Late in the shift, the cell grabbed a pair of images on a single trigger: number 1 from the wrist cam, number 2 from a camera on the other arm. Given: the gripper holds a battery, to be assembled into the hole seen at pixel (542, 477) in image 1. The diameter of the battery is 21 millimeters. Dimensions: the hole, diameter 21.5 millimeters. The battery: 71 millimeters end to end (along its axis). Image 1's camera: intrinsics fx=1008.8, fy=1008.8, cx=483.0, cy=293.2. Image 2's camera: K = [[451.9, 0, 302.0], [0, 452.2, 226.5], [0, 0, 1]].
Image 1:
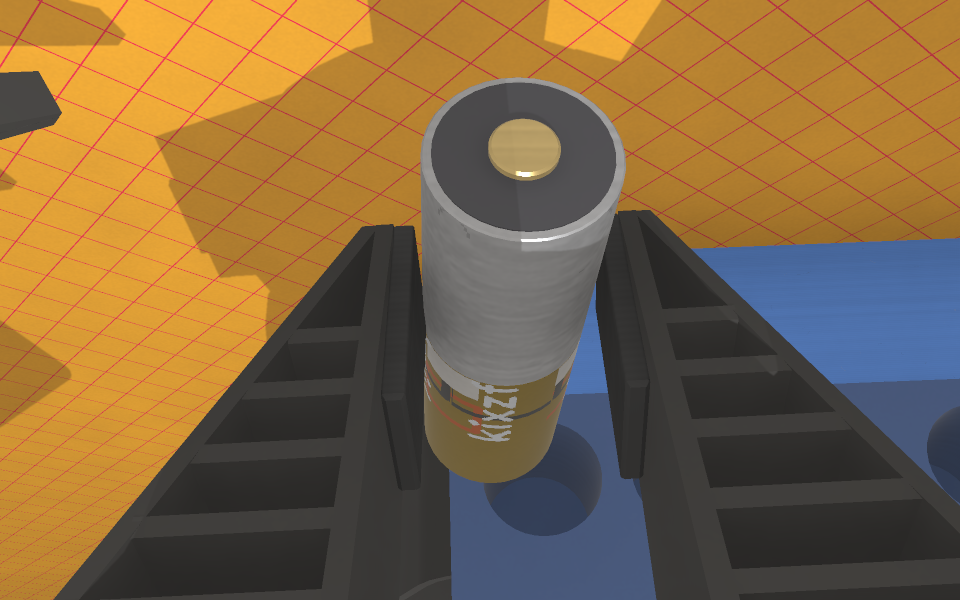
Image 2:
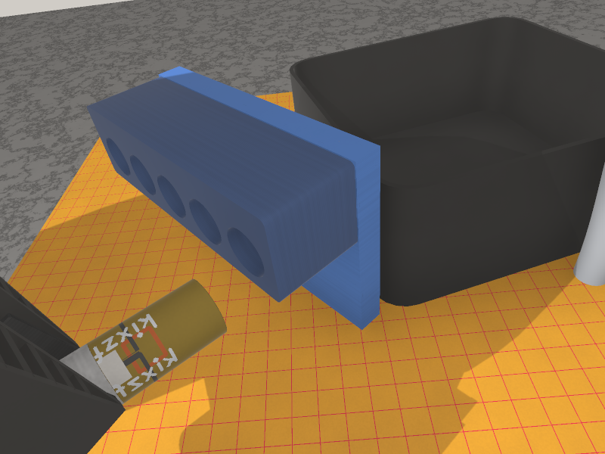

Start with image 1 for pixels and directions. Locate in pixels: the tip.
[489, 421]
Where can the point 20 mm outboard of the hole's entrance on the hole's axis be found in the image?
[546, 436]
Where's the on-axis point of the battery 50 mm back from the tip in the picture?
[510, 257]
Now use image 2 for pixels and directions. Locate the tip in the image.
[209, 305]
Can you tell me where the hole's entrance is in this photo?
[245, 252]
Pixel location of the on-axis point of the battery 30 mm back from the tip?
[125, 360]
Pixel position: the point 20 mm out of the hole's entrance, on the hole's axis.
[199, 283]
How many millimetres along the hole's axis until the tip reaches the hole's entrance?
23 mm
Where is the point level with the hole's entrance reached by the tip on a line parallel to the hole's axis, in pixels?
[261, 268]
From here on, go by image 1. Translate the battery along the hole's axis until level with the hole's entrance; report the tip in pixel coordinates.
[490, 469]
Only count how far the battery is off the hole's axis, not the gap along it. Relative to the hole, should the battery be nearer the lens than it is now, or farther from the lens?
Nearer
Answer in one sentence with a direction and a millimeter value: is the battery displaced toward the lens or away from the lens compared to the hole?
It is displaced 1 mm away from the lens.
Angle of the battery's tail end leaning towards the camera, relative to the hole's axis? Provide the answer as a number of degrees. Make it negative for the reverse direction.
-1
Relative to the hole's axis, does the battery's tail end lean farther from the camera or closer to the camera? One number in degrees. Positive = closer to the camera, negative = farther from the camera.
-1
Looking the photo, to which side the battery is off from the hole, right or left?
Left
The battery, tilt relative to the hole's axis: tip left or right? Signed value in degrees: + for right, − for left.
-3
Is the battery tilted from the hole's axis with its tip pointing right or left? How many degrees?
left, 3°
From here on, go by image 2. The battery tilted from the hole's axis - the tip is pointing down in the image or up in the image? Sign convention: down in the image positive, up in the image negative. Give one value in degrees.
2
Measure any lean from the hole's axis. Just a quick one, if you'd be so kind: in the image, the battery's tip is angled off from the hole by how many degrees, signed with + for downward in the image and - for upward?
+2°
